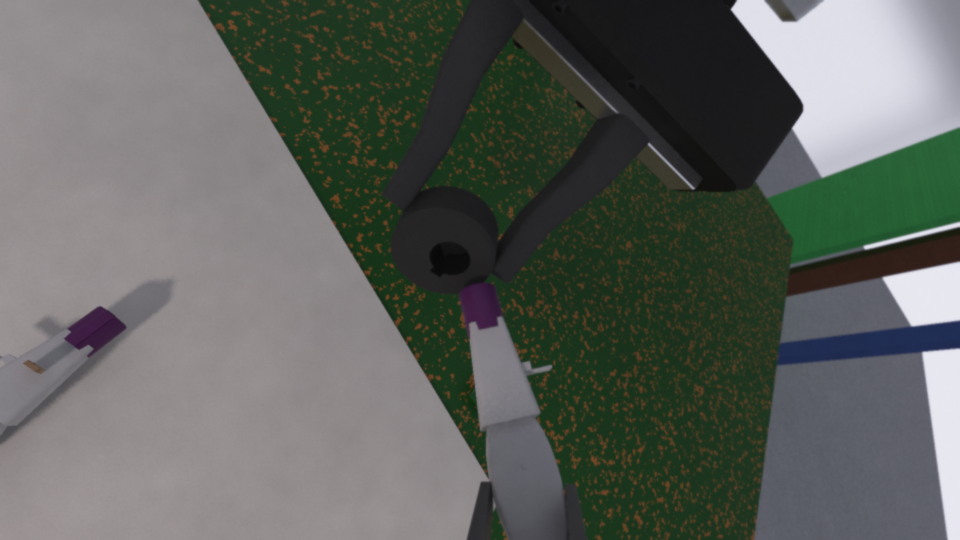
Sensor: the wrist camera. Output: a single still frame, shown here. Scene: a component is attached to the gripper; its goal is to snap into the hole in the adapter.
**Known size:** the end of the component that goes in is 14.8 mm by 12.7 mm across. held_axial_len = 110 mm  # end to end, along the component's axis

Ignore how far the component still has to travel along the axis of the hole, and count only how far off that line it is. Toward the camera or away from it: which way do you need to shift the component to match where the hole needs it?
Toward
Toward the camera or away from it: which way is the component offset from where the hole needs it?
Away
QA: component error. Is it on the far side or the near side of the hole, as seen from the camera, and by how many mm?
Far side, 7.7 mm
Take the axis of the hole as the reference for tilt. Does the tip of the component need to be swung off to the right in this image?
Yes.
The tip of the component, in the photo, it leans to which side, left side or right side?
left
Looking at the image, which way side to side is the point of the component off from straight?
Left
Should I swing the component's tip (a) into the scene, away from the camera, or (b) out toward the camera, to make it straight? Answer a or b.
a
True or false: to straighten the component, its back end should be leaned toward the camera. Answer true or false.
true
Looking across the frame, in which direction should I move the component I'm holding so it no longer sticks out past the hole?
To the left.
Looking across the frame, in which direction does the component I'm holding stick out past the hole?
To the right.
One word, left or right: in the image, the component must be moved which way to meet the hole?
left
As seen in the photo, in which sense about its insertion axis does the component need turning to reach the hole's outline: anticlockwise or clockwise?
clockwise
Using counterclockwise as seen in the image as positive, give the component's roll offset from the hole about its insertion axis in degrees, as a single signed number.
38
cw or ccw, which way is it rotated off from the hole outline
ccw
